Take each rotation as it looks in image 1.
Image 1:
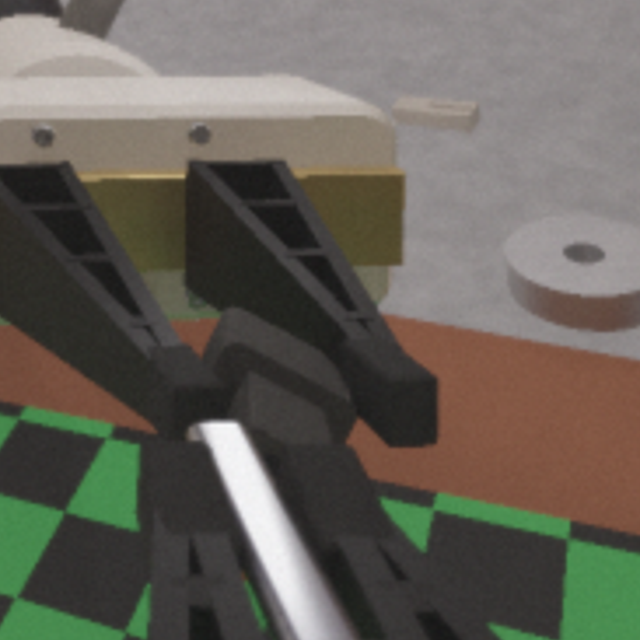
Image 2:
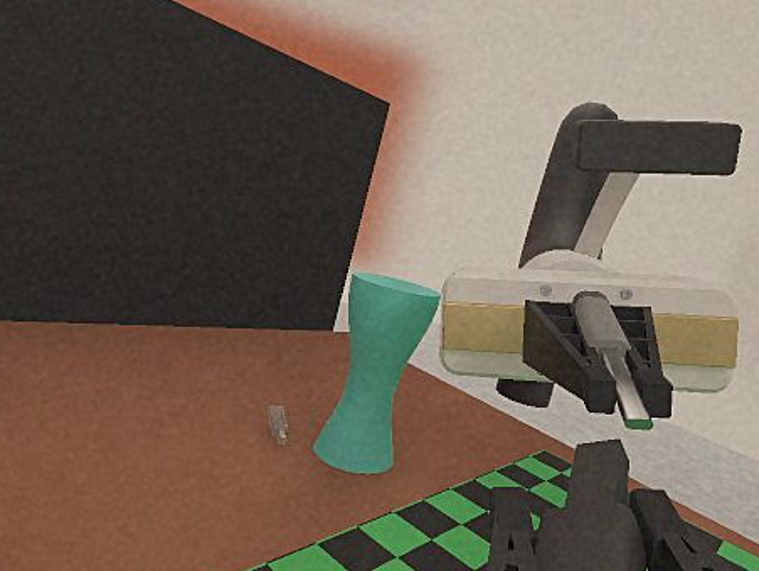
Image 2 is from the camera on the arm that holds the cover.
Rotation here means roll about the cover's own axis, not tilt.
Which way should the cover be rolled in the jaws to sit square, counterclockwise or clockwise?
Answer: counterclockwise
